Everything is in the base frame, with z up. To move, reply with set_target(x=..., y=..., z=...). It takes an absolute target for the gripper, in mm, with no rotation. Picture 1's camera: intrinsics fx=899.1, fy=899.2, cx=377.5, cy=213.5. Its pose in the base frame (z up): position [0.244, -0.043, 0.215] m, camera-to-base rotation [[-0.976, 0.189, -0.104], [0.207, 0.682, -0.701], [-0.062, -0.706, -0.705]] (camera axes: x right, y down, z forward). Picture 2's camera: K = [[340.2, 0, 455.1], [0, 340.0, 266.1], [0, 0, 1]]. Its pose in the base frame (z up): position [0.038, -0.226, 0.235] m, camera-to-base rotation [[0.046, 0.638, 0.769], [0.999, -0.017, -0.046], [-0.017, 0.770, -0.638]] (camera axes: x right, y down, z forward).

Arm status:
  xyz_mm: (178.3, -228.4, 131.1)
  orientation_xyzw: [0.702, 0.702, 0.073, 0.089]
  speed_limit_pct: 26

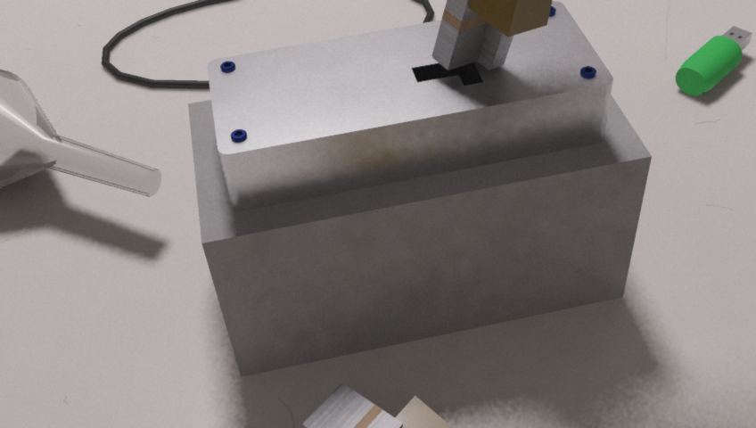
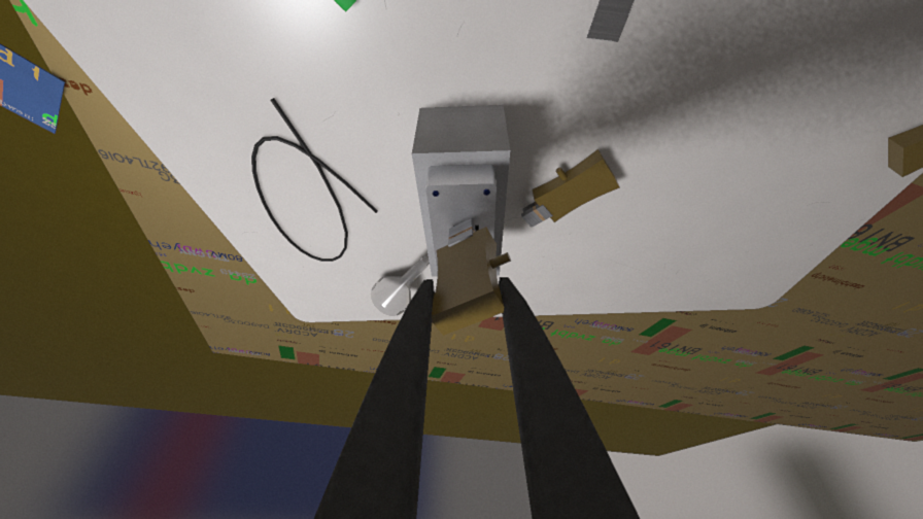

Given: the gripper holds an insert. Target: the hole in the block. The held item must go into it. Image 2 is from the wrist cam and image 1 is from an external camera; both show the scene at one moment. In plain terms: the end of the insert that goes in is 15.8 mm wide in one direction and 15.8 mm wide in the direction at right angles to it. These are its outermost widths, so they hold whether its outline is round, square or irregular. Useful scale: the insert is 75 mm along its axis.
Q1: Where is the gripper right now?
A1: (178.3, -228.4, 131.1)
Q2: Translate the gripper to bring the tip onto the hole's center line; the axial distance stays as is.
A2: set_target(x=182.8, y=-228.2, z=131.1)
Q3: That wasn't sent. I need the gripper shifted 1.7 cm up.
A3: set_target(x=178.3, y=-228.4, z=148.1)
